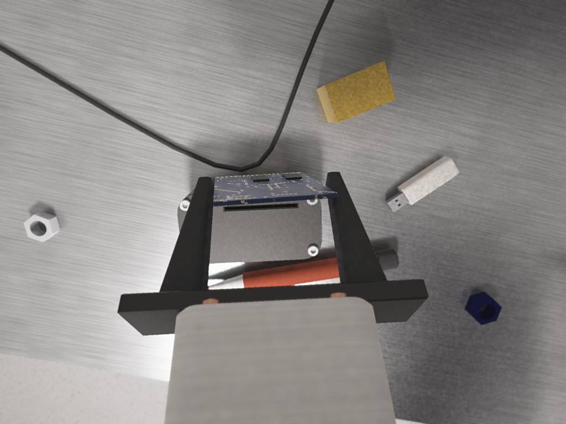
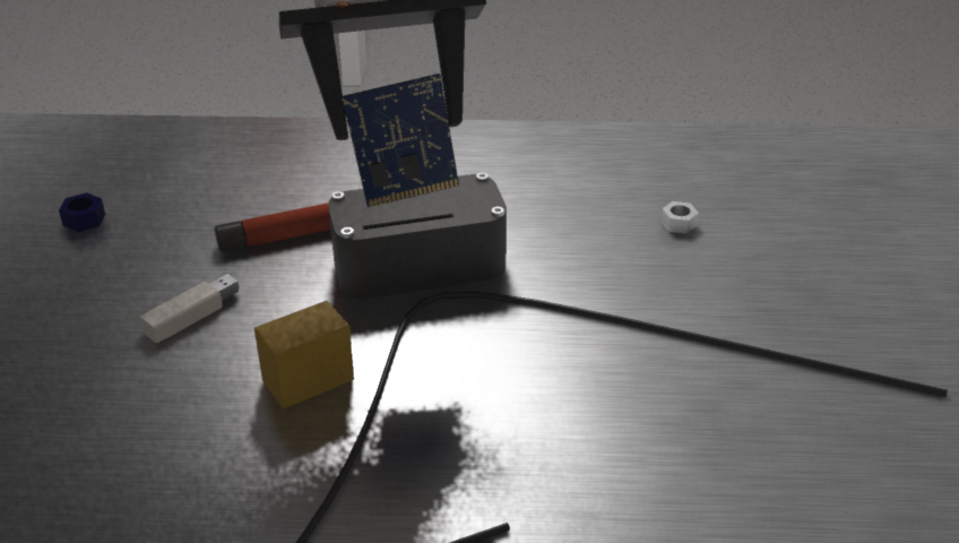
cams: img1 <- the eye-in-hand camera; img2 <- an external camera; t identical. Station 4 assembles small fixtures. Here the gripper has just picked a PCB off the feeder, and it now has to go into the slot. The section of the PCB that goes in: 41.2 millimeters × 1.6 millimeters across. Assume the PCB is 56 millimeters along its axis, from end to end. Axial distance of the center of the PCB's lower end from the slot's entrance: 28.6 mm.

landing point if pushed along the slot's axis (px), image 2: (415, 249)
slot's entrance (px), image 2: (408, 221)
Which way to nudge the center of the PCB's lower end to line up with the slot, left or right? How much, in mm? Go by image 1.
0 mm
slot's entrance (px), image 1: (261, 207)
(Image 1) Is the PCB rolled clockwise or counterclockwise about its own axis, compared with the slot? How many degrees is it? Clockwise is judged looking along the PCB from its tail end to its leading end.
0°
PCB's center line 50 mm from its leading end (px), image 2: (393, 97)
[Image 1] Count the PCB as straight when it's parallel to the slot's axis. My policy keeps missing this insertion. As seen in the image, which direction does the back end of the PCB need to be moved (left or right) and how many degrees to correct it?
Left, 7 degrees
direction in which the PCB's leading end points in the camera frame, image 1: [-0.17, -0.23, 0.96]
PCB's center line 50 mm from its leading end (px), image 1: (274, 196)
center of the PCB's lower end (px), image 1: (259, 176)
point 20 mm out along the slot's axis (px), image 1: (260, 216)
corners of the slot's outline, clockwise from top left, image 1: (224, 207), (297, 203), (297, 207), (224, 210)
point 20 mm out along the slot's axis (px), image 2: (406, 185)
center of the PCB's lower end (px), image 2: (413, 195)
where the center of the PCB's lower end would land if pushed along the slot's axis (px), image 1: (260, 167)
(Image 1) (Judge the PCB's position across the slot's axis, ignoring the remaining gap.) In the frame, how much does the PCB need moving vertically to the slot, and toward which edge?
22 mm, toward the bottom edge
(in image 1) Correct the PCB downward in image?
Yes
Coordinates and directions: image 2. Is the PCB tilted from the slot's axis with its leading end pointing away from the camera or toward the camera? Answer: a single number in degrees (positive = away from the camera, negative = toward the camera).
2
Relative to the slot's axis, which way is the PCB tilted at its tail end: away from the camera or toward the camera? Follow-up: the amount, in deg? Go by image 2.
toward, 2°
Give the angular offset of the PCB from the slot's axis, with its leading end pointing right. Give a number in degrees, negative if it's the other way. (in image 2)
7
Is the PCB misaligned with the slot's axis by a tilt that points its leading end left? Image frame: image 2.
no
